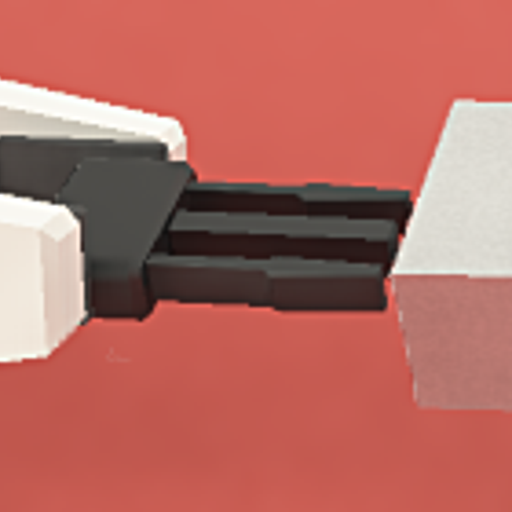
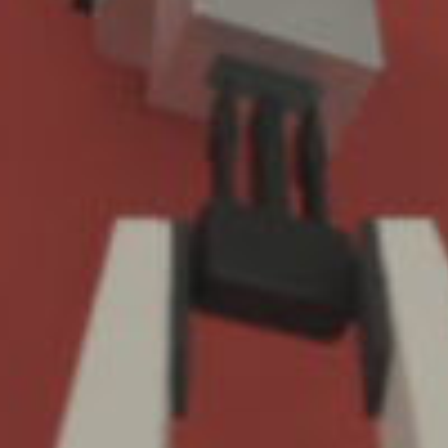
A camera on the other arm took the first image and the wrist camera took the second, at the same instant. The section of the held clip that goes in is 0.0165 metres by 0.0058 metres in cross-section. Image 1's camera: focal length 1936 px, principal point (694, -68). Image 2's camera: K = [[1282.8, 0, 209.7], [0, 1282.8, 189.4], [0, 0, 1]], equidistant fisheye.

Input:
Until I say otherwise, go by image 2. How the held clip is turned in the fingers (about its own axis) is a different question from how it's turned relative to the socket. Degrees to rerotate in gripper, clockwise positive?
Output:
-19.7°
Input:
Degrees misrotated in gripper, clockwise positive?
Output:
+19.7°
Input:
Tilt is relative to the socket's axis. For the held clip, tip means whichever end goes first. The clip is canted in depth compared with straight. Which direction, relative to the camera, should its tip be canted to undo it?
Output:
Toward the camera
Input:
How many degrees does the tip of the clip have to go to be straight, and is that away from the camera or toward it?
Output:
2.0°, toward the camera
